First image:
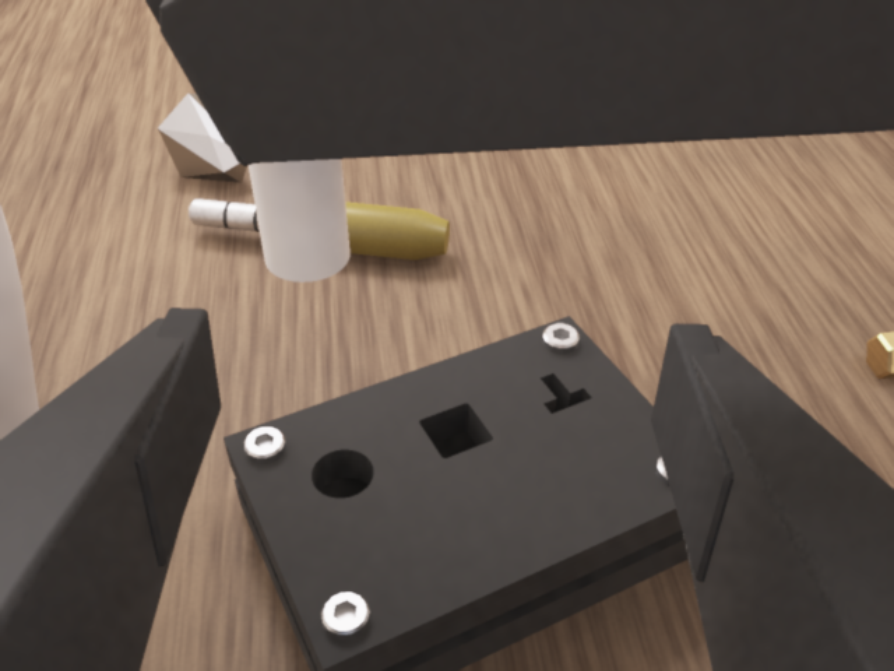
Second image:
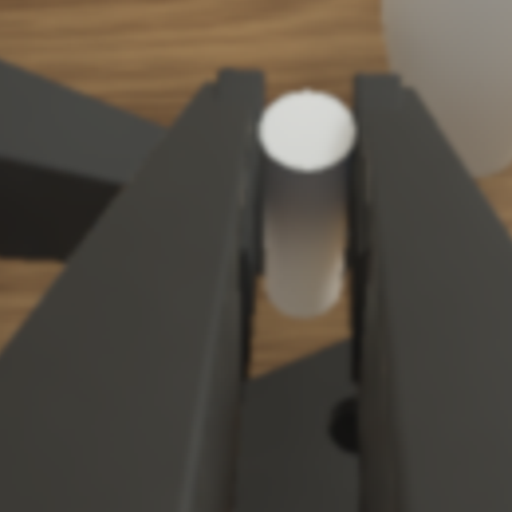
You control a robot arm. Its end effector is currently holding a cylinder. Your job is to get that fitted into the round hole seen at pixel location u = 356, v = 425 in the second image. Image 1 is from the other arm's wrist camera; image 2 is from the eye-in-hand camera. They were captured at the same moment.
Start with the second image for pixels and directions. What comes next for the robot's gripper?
Move the cylinder 10 mm right and 1 mm away from the camera. Then slide it straight in.
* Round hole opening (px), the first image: (342, 473)
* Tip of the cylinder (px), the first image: (307, 255)
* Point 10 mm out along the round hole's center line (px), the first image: (337, 431)
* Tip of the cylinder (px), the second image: (303, 284)
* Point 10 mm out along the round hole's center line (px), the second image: (360, 402)
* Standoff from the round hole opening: 50 mm
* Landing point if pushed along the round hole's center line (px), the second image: (298, 426)
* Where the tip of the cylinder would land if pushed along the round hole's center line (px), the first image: (342, 523)

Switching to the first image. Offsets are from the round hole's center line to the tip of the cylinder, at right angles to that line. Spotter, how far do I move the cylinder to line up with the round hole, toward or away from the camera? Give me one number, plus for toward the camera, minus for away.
-10 mm

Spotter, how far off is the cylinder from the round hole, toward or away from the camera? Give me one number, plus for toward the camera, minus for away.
+10 mm
